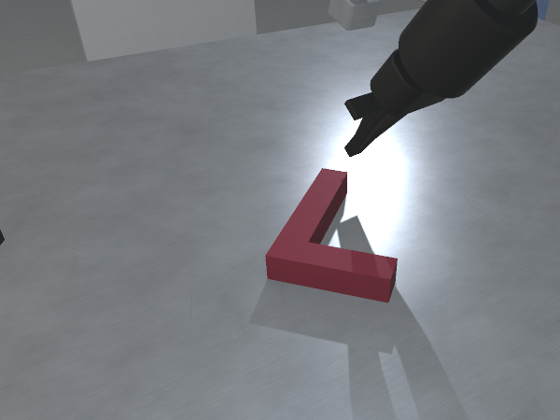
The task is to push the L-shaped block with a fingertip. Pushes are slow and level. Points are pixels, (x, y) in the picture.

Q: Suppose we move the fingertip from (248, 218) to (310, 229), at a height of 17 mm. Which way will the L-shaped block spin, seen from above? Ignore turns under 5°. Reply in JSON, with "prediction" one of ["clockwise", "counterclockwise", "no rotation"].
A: {"prediction": "no rotation"}
